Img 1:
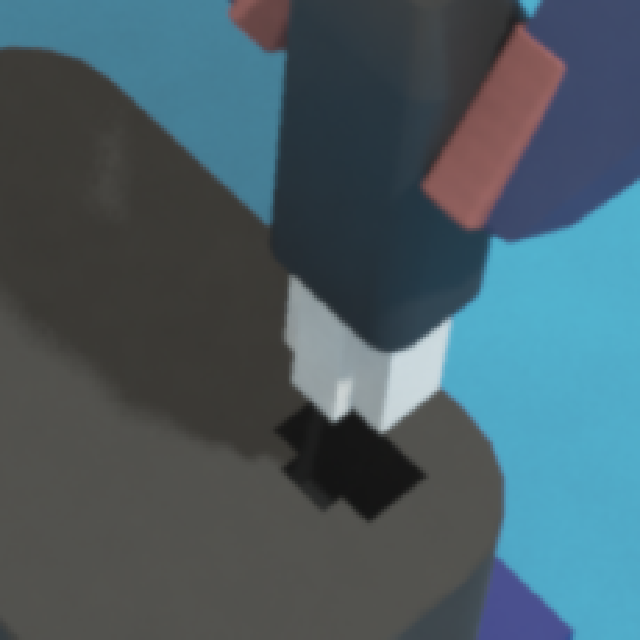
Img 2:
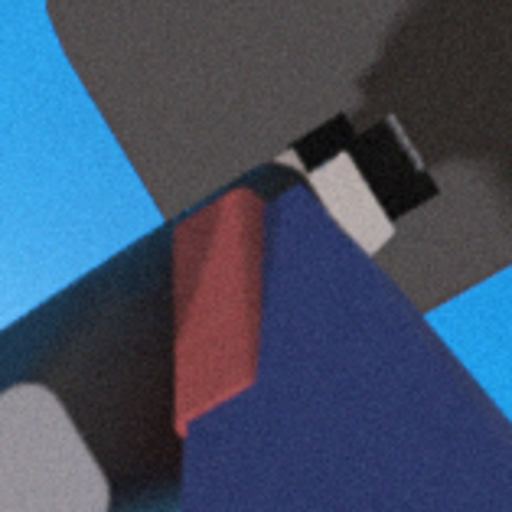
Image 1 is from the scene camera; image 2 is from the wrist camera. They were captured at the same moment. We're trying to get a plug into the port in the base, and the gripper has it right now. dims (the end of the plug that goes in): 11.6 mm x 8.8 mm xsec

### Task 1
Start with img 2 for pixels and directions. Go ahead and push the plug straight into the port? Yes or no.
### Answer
Yes. It's lined up and straight, so slide it straight in.
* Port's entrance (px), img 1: (349, 452)
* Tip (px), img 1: (360, 366)
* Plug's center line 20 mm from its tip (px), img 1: (379, 229)
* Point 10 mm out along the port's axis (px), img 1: (358, 392)
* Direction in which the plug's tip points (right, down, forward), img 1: [-0.01, 0.64, 0.77]
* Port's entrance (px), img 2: (353, 191)
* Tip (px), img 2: (305, 230)
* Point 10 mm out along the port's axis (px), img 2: (320, 218)
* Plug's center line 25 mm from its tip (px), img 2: (196, 322)
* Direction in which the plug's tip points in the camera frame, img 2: [0.31, -0.06, 0.95]
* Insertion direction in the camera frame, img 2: [0.31, -0.06, 0.95]
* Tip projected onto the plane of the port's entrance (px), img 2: (353, 190)
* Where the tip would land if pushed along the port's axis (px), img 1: (349, 453)
